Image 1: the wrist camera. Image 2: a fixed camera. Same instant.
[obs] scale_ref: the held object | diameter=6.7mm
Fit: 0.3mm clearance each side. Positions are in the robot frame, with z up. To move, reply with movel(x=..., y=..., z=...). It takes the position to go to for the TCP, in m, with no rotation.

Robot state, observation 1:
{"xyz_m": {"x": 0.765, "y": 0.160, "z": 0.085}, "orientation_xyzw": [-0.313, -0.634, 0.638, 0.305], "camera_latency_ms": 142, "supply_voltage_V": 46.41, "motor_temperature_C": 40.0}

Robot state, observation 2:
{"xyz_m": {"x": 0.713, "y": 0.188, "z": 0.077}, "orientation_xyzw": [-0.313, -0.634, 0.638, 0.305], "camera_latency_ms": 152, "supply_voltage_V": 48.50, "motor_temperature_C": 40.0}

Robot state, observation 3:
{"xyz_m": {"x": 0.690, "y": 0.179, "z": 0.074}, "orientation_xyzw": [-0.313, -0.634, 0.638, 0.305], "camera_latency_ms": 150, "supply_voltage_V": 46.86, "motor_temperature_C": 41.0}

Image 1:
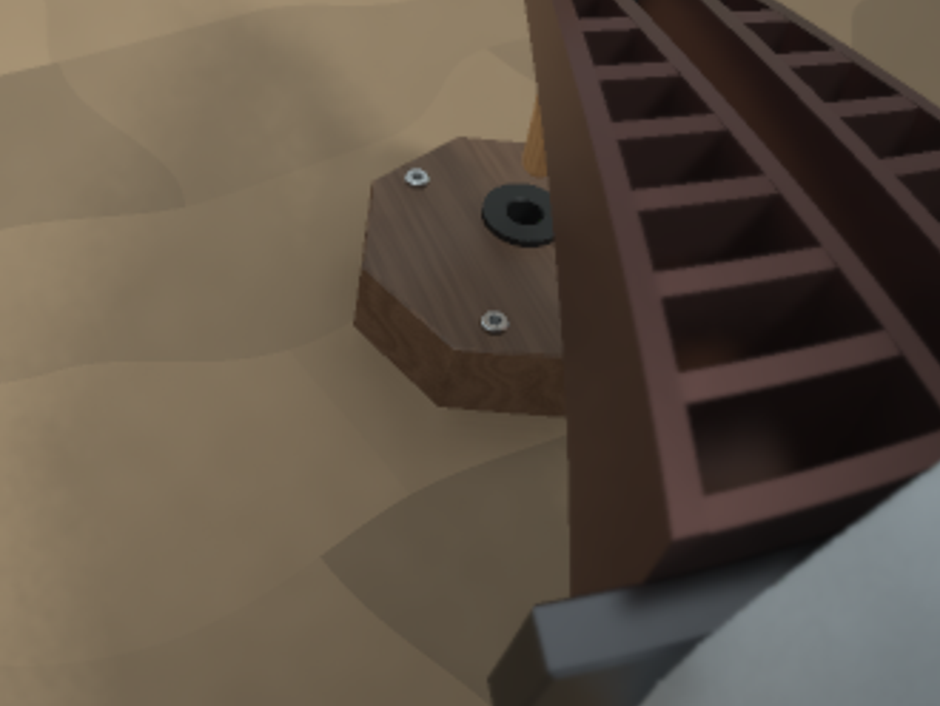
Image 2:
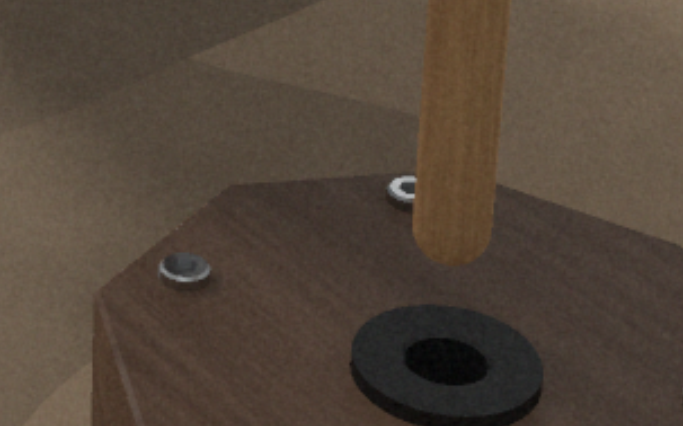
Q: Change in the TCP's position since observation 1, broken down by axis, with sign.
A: {"x": -0.075, "y": 0.019, "z": -0.011}
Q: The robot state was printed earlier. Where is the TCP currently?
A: {"x": 0.690, "y": 0.179, "z": 0.074}
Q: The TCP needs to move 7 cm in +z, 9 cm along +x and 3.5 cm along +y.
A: movel(x=0.780, y=0.214, z=0.144)
